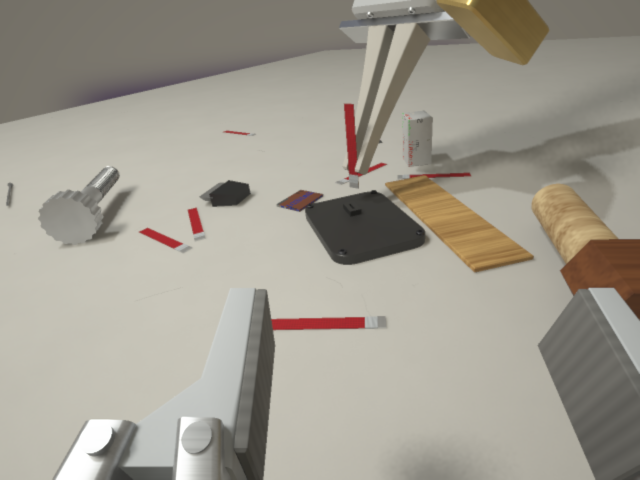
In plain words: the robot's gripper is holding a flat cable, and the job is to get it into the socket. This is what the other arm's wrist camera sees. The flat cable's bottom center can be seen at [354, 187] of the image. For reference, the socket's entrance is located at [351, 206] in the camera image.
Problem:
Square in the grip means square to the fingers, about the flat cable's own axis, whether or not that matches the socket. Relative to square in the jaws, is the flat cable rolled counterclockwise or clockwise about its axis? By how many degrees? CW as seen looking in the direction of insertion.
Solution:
Unclear from this view: probably between 16° clockwise and 28° counterclockwise. A closer look or another angle would help.

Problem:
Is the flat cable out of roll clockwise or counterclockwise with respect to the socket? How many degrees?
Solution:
Can't tell exactly from this view: probably between 21° counterclockwise and 65° counterclockwise. A closer look or another angle would help.

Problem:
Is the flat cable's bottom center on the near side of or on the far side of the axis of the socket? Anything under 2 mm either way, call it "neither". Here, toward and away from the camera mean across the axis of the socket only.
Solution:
Far side

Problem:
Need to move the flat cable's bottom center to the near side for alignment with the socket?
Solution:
Yes

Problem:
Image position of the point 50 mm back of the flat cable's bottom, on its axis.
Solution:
[349, 118]

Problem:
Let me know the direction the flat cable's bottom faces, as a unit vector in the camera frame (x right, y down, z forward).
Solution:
[0.10, 0.86, 0.49]

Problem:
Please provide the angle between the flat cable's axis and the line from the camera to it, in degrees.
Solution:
67°

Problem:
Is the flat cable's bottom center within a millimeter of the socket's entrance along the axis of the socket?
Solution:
No

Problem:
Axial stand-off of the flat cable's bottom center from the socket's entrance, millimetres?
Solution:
6.3 mm

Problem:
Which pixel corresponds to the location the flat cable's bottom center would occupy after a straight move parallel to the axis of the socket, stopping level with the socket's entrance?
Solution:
[354, 195]

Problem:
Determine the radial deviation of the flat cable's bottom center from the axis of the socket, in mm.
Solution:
18.1 mm

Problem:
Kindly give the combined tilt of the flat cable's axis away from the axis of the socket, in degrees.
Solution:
0°
